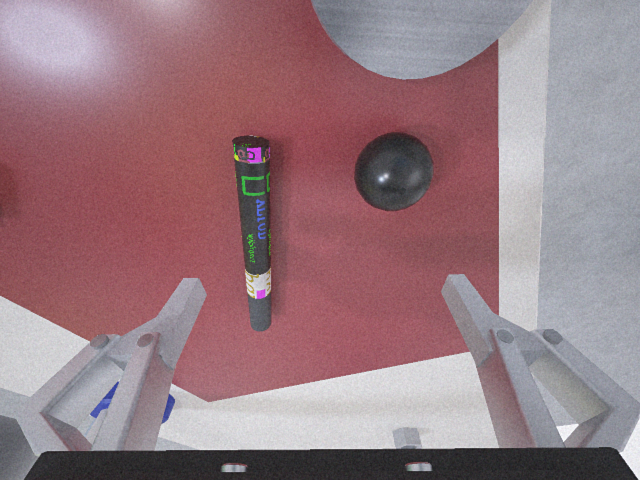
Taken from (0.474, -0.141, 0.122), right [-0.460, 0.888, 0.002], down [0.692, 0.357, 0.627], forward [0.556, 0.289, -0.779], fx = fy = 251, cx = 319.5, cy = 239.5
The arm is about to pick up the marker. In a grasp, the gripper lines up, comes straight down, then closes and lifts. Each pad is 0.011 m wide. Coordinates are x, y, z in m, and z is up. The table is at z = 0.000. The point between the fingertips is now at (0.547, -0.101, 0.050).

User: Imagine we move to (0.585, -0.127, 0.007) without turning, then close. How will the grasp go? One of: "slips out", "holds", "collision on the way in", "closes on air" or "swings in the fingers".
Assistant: holds

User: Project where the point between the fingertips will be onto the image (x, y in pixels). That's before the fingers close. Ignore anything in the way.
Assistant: (257, 255)

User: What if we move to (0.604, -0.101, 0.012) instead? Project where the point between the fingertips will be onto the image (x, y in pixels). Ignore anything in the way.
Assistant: (283, 292)

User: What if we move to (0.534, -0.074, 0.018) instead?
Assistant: (379, 241)

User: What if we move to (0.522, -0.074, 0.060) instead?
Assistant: (418, 288)

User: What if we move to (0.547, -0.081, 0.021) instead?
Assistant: (355, 256)

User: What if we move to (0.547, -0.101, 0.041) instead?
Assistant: (323, 271)
